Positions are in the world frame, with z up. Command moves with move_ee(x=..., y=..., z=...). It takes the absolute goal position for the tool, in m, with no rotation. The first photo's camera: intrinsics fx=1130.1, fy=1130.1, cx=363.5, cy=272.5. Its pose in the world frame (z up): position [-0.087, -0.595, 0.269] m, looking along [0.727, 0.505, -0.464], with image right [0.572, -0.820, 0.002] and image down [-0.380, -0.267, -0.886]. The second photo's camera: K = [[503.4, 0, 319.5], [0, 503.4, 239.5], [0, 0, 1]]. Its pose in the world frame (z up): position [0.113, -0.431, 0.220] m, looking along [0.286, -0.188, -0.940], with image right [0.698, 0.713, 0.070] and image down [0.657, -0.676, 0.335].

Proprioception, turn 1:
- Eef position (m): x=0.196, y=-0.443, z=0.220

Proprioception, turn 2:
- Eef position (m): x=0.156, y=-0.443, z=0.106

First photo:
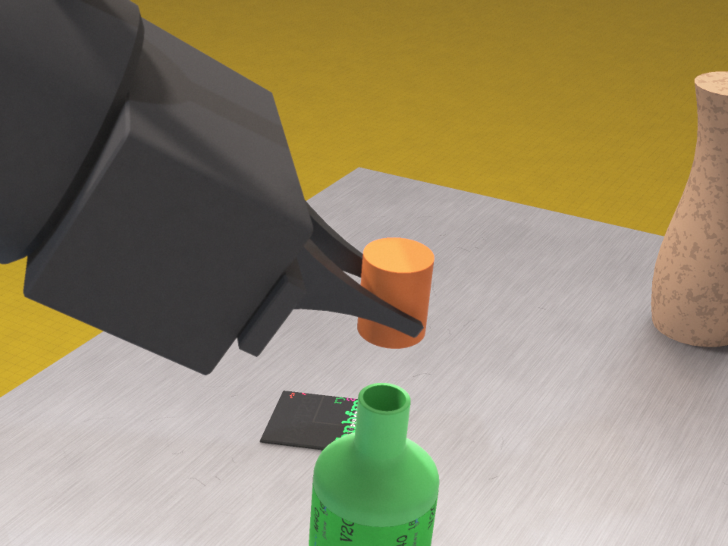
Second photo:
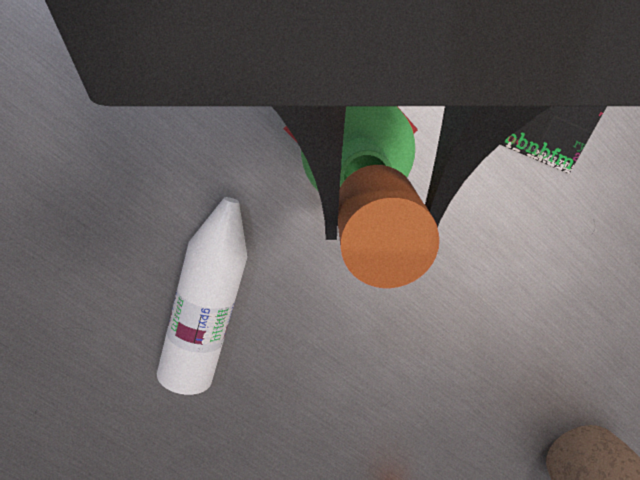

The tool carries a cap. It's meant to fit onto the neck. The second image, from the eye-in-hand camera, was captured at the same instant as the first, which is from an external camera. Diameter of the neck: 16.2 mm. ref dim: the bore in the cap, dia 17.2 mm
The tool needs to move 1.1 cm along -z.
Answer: move_ee(x=0.156, y=-0.443, z=0.095)
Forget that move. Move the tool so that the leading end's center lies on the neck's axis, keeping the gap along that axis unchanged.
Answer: move_ee(x=0.156, y=-0.443, z=0.106)
